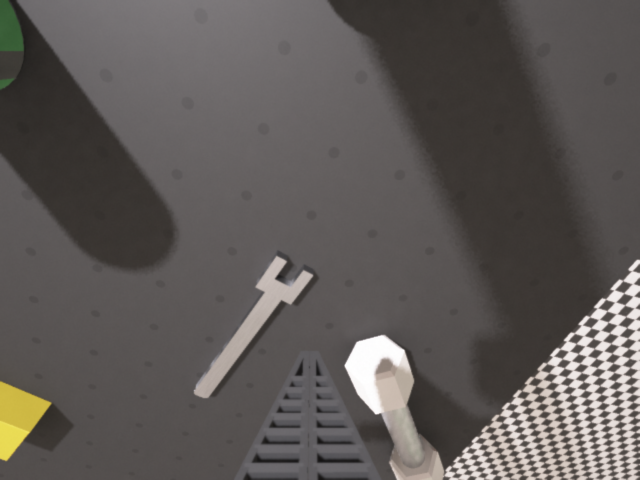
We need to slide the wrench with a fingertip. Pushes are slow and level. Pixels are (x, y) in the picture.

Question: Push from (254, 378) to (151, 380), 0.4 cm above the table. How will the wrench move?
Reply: It slides, and turns clockwise by about 20° (seen from above).
